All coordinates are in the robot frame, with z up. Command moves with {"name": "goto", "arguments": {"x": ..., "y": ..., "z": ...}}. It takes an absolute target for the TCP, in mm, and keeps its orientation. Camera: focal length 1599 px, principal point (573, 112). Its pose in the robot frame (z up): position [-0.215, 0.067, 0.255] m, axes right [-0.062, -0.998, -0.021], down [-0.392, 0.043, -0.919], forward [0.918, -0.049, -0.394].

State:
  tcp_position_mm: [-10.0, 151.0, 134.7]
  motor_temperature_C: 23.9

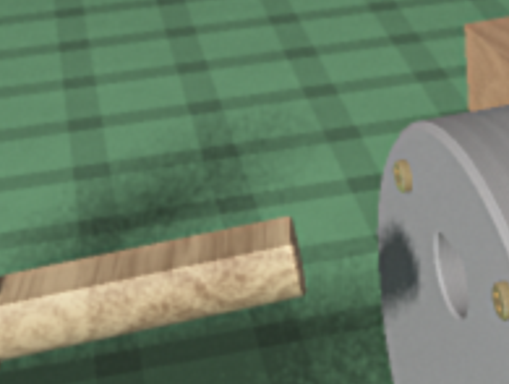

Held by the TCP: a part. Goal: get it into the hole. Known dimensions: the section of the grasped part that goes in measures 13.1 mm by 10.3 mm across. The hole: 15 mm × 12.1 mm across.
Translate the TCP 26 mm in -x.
{"name": "goto", "arguments": {"x": -36.0, "y": 151.0, "z": 134.7}}
